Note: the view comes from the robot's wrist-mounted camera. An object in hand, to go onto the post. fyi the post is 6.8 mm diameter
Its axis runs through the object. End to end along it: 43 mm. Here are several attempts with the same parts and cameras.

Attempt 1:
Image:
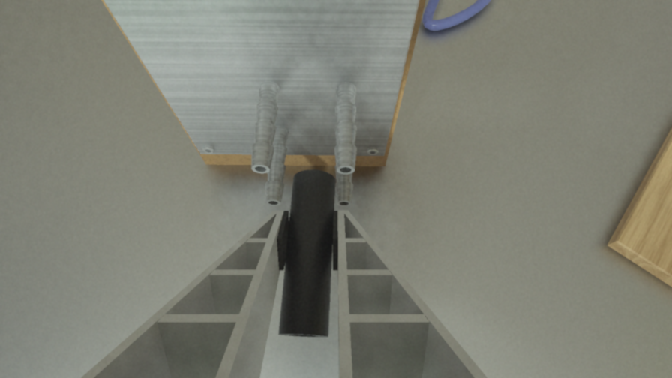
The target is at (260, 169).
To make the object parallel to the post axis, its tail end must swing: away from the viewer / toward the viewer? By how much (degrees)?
2° toward
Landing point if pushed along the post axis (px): (314, 173)
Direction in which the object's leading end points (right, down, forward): [0.04, -0.91, 0.41]
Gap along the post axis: 1.9 mm

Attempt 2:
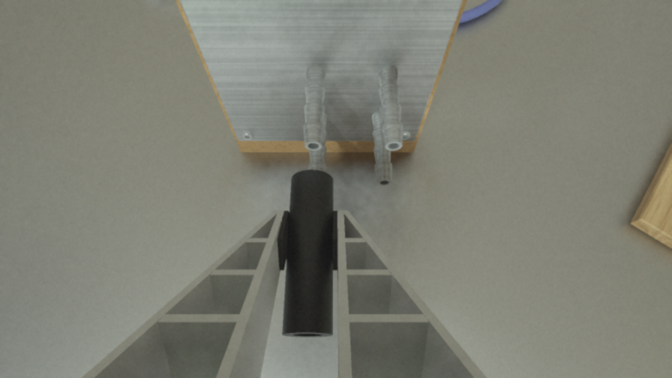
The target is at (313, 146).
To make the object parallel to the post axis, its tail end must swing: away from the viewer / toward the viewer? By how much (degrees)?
0°
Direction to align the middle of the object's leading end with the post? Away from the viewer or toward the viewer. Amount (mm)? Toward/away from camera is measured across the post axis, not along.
0.0 mm
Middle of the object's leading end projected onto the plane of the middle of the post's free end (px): (313, 146)
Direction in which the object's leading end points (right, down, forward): [0.00, -0.90, 0.44]
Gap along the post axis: 11.5 mm

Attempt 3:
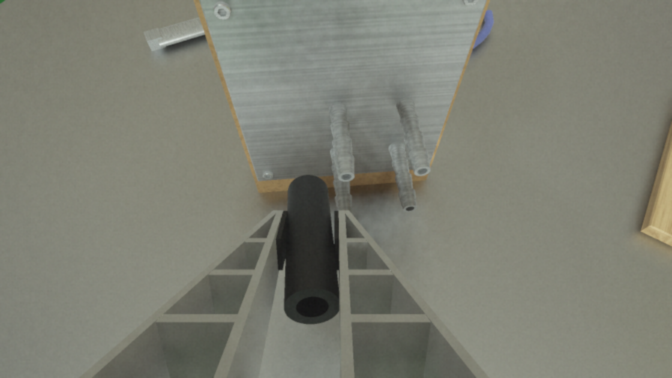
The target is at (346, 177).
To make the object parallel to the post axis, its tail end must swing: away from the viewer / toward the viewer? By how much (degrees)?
22° away
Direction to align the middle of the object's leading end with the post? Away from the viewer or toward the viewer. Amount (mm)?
1.7 mm away
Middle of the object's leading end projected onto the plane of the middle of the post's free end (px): (307, 177)
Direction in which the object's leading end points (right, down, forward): [-0.08, -0.58, 0.81]
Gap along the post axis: 5.0 mm

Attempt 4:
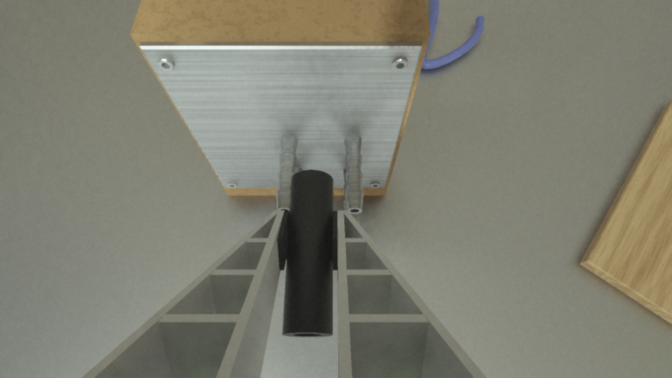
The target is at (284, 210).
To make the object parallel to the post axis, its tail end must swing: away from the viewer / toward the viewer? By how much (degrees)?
0°
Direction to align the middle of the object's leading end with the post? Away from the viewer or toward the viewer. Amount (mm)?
25.6 mm away
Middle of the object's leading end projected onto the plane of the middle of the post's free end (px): (312, 178)
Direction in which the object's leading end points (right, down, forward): [0.00, -0.90, 0.44]
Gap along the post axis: 0.1 mm
